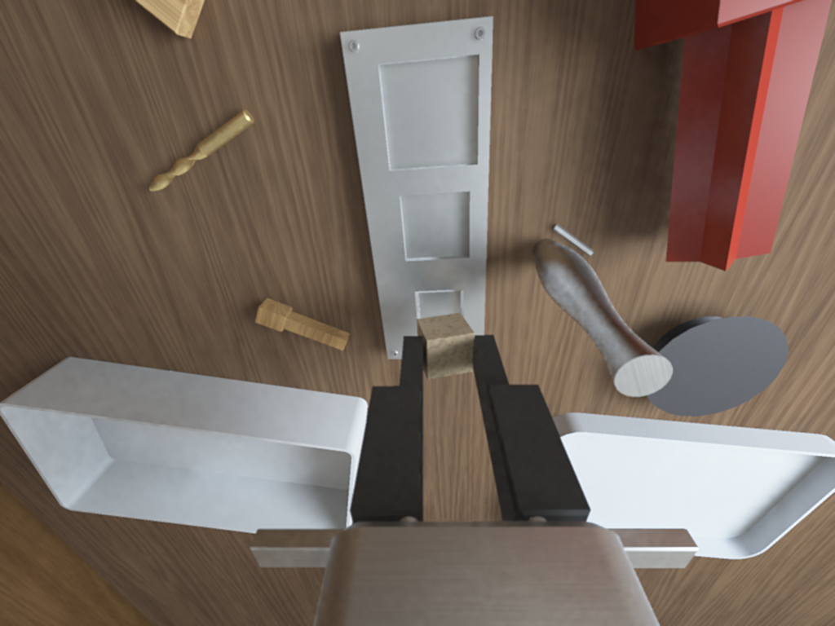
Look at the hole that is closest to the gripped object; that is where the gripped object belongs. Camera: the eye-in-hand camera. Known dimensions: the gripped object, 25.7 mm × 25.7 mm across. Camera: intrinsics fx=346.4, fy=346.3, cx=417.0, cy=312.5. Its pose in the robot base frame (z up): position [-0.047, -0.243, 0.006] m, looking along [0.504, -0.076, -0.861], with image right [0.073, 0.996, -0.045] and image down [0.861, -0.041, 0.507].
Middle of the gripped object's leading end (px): [438, 334]
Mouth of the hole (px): [440, 311]
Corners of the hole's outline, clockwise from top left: [417, 294], [460, 292], [461, 328], [420, 329]
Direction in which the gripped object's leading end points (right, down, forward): [-0.23, -0.48, 0.85]
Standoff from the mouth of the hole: 25.4 mm
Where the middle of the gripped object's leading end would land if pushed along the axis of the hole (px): [438, 312]
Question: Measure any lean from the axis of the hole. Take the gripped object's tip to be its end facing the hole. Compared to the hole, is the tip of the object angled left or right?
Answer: Left.
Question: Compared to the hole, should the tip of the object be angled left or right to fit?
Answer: Right.
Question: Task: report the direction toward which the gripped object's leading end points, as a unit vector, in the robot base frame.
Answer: [0.00, -0.27, -0.96]
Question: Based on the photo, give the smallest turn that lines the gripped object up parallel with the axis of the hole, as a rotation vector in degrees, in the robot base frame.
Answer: [16, 0, 0]
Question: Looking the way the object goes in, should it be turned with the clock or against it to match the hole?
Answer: Against it
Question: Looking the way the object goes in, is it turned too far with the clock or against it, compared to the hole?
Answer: With it
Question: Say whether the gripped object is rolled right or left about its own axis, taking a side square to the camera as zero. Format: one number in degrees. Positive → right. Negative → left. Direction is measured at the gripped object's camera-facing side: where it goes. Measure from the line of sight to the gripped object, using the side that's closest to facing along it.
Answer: 23
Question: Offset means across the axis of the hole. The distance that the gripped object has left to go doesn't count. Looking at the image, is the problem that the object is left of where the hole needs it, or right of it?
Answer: It's left of it.
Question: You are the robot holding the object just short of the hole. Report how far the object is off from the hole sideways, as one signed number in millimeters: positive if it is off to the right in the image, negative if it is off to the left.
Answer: -1.1 mm
